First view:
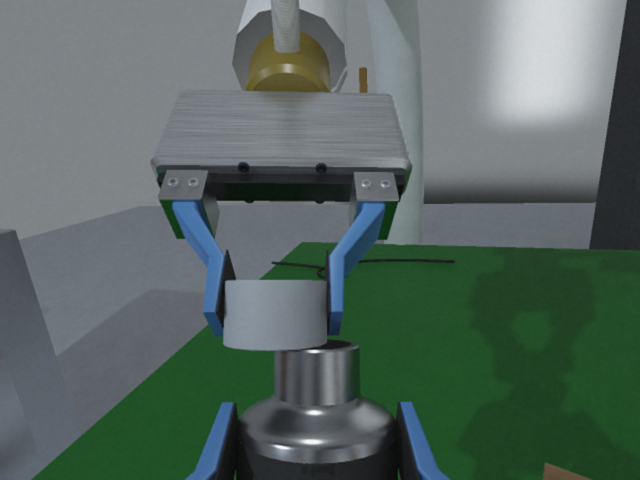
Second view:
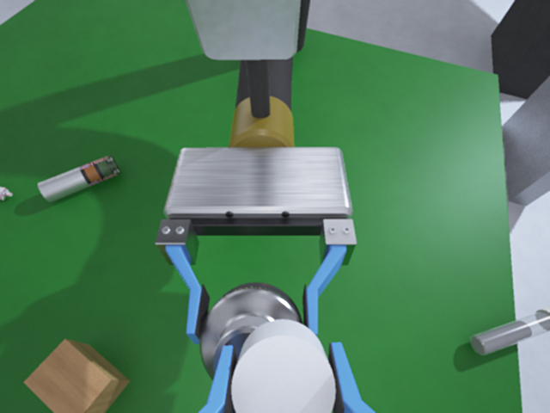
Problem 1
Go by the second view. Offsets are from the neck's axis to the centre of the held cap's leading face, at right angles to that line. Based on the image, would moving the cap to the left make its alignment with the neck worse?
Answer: No
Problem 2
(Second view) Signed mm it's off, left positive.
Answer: -14.4 mm
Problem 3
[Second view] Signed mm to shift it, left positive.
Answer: 14.4 mm
